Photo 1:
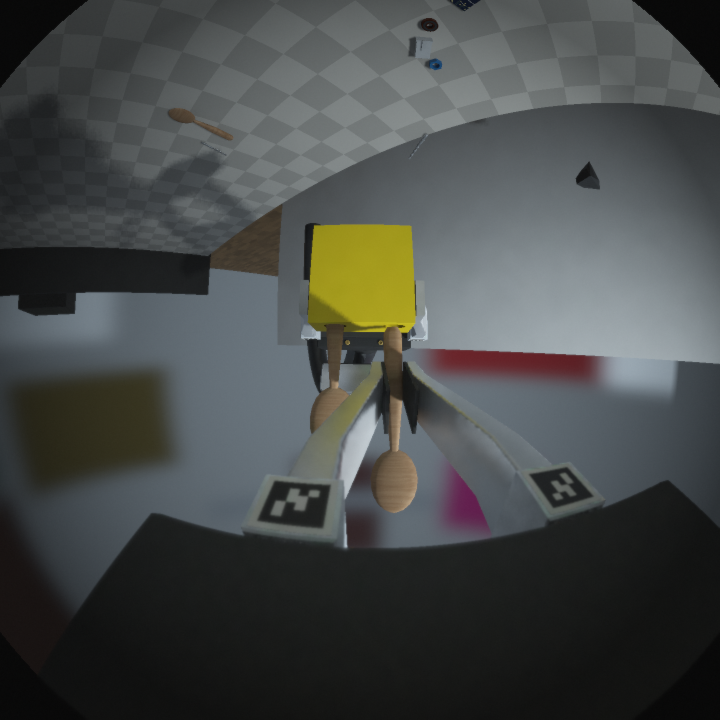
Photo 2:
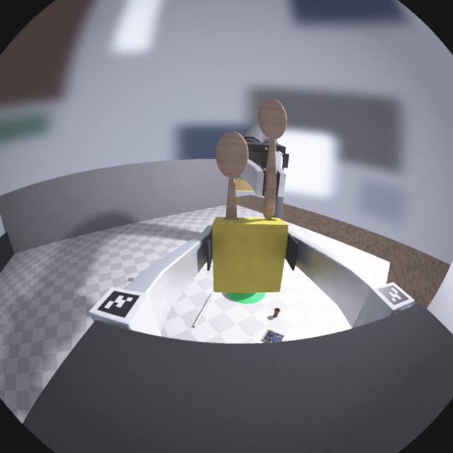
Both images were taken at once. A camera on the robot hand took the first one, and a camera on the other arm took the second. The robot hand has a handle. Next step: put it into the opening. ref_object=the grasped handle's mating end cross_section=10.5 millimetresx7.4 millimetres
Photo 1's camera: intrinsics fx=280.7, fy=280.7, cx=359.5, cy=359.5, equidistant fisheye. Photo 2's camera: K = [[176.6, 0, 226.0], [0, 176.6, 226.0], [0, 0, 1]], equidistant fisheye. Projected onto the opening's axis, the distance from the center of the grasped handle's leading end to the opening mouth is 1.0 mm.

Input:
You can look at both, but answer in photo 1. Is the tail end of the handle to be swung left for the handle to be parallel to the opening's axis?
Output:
yes
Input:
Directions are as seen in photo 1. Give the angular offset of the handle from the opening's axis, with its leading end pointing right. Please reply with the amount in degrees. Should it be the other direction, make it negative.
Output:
-2
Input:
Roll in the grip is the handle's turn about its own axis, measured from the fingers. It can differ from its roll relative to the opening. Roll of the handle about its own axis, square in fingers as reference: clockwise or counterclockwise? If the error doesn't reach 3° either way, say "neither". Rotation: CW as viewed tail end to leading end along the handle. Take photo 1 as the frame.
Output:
counterclockwise
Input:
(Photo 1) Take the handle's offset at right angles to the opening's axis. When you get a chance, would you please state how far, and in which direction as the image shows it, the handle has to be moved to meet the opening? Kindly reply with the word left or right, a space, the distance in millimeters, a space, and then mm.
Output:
right 1 mm
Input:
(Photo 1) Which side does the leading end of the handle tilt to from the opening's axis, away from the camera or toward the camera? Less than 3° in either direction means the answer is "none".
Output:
none
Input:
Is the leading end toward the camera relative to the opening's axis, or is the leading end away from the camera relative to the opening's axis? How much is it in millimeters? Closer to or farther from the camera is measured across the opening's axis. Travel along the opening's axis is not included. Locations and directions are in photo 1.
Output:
Can't tell exactly from this view: probably between 6 mm toward and 6 mm away. I'd look again from closer, or from another side.
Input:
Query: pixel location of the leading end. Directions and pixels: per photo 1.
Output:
(392, 327)
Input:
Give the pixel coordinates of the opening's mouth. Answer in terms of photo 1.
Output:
(393, 326)
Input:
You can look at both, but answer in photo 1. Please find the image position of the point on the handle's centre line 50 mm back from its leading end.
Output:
(394, 415)
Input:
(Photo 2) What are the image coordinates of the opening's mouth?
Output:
(269, 219)
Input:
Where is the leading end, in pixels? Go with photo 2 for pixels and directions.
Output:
(268, 218)
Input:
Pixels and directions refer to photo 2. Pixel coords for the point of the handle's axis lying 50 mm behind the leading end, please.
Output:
(271, 161)
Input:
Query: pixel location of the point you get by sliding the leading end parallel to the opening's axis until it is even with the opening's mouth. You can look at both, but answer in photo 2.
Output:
(268, 219)
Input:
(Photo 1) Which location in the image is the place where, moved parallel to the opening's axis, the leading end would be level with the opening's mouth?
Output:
(392, 325)
